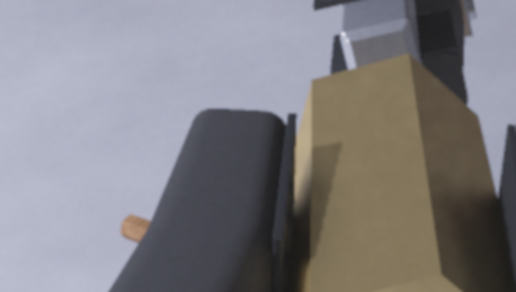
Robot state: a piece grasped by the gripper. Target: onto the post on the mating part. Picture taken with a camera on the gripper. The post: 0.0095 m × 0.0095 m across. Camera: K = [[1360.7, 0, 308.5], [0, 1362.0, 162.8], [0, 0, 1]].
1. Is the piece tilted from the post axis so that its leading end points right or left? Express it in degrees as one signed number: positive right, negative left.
-2
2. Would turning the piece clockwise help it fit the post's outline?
Yes.
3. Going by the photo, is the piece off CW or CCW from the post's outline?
It's off 3° CCW.
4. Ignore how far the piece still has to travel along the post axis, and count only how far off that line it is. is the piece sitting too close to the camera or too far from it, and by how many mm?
too far from the camera, 0.9 mm
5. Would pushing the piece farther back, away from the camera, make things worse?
Yes
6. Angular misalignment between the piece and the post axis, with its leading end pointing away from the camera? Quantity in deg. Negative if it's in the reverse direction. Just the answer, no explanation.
-8
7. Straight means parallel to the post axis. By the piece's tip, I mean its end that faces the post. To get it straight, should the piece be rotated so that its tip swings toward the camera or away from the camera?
Away from the camera
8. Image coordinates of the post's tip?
(381, 61)
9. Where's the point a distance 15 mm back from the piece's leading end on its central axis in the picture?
(389, 205)
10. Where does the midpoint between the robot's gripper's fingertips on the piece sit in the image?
(395, 195)
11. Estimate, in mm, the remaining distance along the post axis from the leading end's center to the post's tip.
28.1 mm
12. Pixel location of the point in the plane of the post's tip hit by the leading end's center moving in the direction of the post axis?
(381, 67)
